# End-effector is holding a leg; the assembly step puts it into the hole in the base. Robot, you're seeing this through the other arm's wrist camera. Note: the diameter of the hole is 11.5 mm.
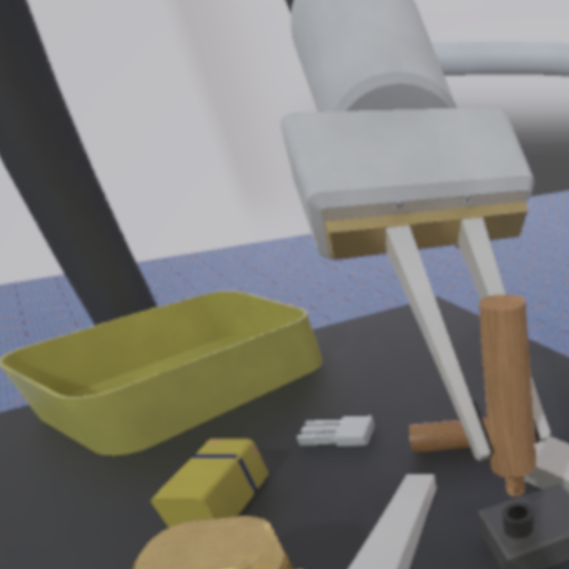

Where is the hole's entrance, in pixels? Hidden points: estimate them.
(517,512)

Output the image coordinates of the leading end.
(515,490)

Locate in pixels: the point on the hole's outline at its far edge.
(517,505)

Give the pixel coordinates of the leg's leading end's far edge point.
(515,484)

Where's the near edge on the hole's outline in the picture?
(518,519)

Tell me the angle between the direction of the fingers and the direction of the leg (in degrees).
50

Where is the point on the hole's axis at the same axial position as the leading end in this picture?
(516,490)

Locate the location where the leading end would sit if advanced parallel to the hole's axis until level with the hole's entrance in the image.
(517,512)
